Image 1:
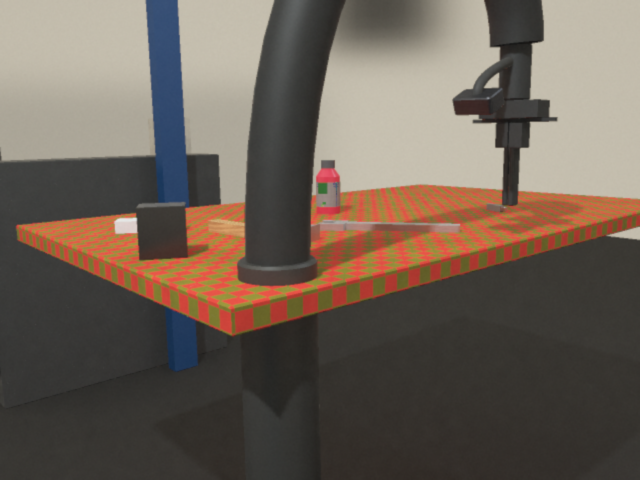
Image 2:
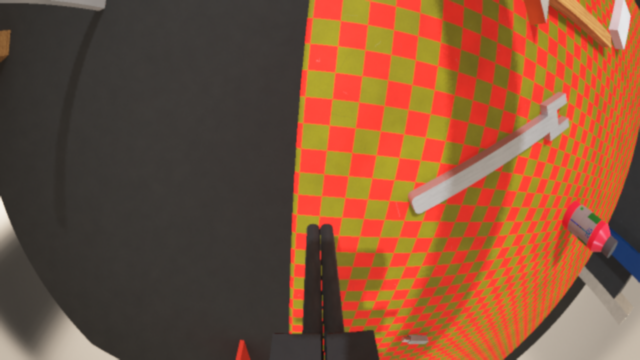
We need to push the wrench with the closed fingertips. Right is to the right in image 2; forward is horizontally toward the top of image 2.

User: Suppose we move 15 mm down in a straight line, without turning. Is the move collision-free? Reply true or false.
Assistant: true
